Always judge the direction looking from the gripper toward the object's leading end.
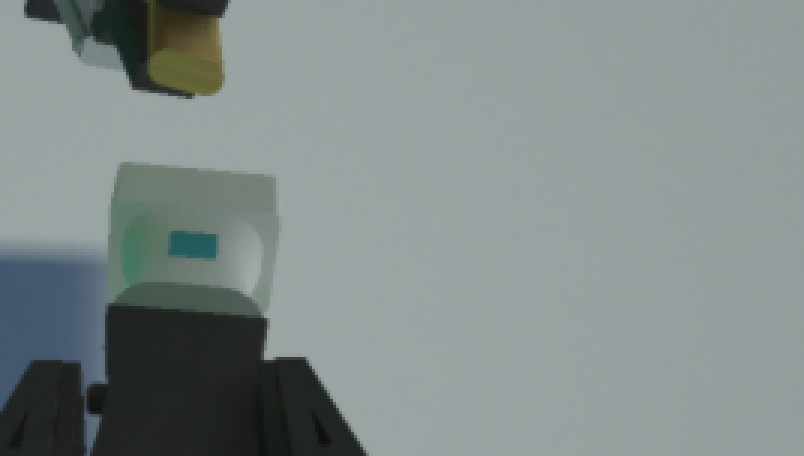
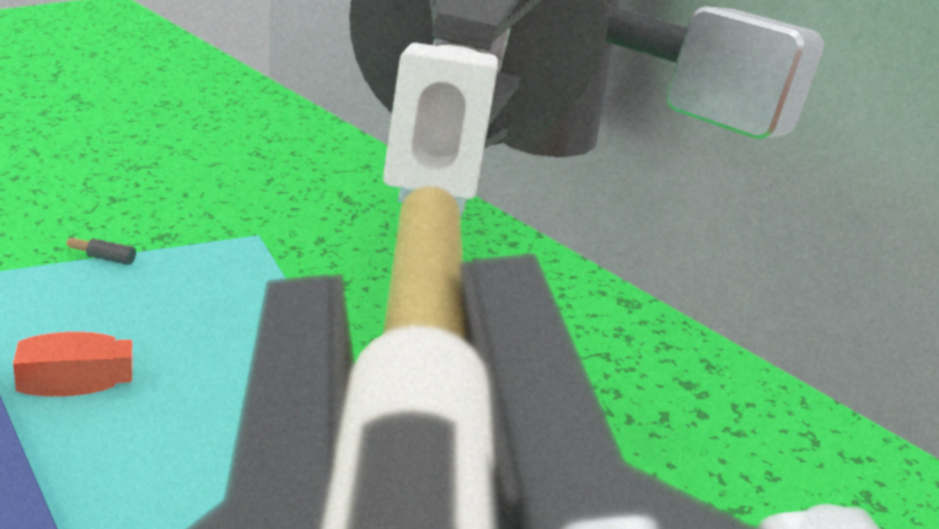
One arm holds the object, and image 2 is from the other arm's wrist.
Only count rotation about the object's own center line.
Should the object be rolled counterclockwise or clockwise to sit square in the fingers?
Counterclockwise
